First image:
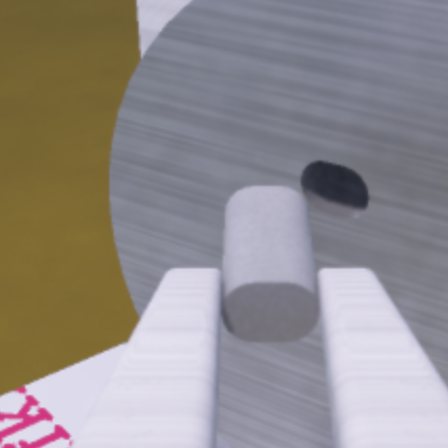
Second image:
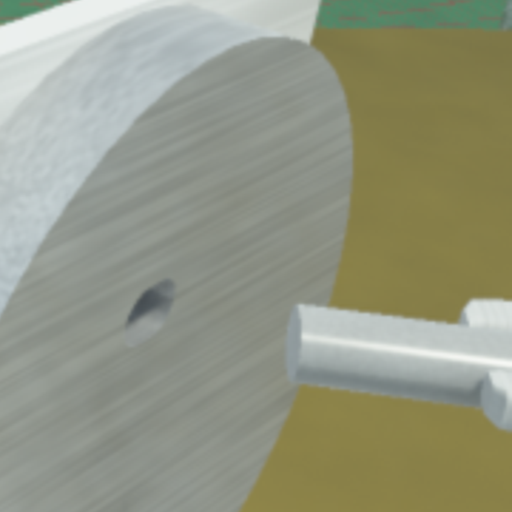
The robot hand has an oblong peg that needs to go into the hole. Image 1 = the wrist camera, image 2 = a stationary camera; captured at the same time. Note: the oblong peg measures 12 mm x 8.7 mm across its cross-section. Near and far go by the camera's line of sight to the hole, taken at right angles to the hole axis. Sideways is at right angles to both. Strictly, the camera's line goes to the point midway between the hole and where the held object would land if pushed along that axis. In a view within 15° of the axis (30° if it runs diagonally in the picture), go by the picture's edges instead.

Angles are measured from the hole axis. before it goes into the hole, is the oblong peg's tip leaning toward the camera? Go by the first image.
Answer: no

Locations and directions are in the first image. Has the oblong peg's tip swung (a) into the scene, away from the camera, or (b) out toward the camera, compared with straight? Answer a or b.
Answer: a

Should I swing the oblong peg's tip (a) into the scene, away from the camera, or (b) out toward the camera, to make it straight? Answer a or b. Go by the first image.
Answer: b

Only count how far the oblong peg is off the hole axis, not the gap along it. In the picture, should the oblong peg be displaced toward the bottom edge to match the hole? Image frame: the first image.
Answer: Yes

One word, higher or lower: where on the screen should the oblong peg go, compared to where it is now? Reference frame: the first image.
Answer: lower

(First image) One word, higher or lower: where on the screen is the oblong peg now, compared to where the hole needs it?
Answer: higher

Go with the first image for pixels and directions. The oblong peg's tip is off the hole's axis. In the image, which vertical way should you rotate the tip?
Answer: Down

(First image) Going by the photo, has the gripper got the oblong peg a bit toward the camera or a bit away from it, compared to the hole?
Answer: A bit toward the camera, 3 mm.

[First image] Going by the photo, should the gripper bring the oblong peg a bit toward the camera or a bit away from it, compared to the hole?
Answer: A bit away from the camera, 3 mm.

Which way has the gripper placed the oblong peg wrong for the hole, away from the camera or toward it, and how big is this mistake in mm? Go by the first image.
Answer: Toward the camera, 3 mm.
